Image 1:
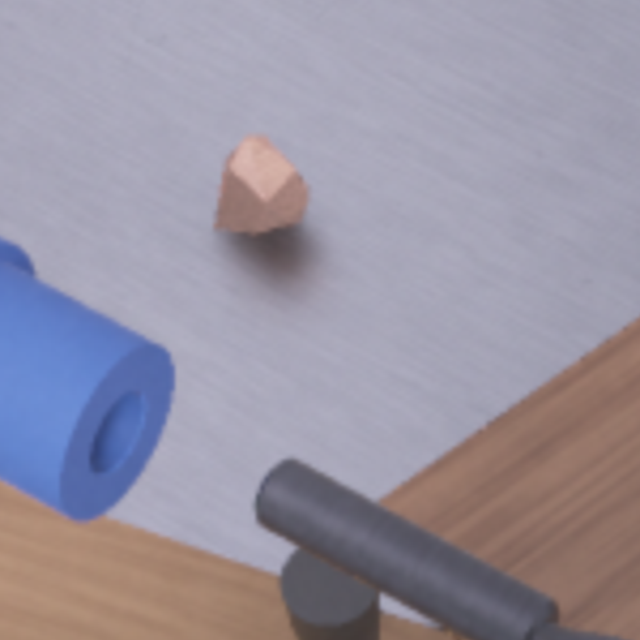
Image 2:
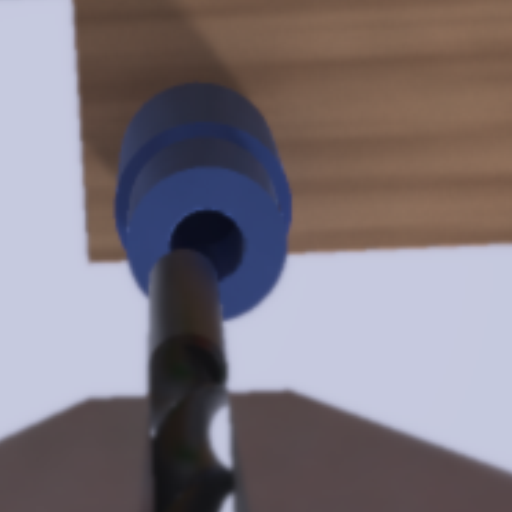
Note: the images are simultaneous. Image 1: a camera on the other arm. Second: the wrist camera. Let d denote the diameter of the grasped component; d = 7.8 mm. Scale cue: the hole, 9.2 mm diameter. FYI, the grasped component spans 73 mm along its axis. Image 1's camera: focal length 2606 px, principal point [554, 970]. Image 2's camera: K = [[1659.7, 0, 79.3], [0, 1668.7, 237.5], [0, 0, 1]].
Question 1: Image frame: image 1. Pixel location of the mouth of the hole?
[118, 433]
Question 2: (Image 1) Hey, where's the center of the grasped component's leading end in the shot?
[271, 488]
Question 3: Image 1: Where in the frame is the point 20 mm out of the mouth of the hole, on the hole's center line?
[280, 522]
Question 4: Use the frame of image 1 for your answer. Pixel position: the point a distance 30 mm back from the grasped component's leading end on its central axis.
[520, 625]
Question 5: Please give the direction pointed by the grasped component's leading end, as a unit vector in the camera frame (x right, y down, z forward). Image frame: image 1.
[-0.85, -0.49, 0.19]
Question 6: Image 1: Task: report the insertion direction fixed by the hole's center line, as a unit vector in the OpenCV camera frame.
[-0.85, -0.49, 0.19]
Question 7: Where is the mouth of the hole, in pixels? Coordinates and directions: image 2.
[206, 246]
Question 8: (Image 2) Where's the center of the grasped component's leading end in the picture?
[183, 280]
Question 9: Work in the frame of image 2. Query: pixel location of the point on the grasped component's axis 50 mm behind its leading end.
[190, 442]
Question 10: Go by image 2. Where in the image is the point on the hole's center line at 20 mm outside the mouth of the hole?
[211, 291]
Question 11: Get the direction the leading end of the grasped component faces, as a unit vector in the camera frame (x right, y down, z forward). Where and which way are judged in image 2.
[0.05, -0.25, 0.97]
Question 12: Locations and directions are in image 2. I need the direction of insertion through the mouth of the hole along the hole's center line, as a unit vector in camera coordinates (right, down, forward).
[0.05, -0.25, 0.97]
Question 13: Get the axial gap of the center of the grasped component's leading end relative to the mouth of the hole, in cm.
1.68 cm
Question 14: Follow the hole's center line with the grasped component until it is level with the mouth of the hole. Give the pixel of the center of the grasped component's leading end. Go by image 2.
[181, 243]
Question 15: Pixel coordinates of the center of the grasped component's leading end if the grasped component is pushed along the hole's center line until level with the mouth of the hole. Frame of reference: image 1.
[136, 414]
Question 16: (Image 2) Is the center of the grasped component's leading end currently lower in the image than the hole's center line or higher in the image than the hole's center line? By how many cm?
higher, 0.03 cm
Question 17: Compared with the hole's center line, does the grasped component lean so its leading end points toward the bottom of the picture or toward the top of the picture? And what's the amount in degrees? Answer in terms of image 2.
0°
